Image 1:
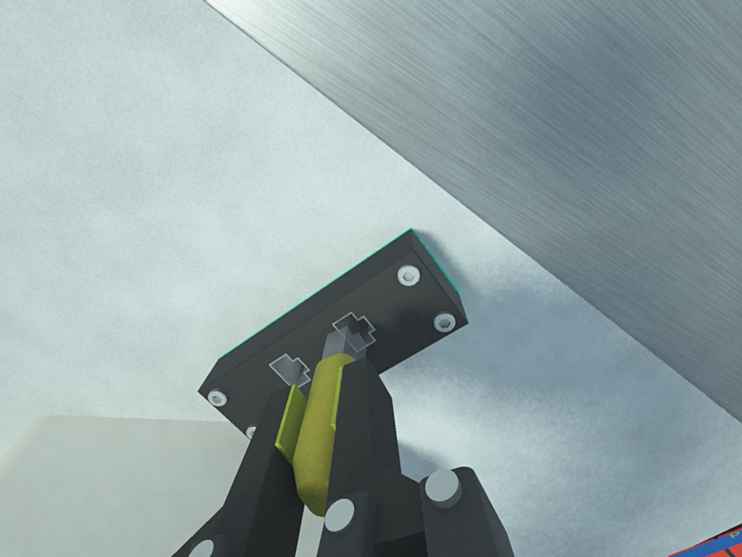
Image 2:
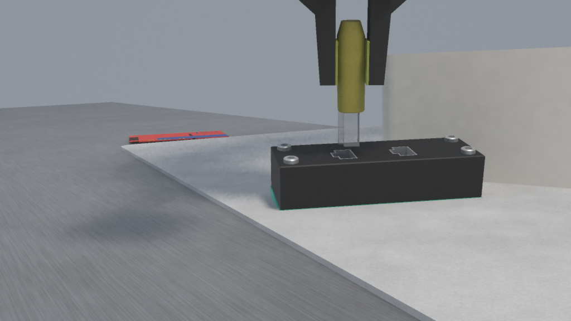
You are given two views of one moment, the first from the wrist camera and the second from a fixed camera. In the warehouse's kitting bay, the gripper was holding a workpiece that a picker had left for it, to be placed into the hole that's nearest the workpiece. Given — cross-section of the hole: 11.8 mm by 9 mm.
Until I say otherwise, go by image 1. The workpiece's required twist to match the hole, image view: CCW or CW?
CCW

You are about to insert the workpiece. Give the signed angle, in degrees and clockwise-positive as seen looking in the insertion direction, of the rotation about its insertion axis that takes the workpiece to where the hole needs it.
-11°

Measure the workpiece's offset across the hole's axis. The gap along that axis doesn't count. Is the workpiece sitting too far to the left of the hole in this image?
Yes

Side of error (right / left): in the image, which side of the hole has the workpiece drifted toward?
Left

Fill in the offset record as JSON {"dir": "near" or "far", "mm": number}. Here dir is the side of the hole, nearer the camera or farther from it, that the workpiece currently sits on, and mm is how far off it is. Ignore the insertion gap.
{"dir": "far", "mm": 1.6}

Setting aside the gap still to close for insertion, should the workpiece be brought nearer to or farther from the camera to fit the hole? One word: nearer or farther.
nearer

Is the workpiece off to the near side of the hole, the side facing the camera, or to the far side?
far
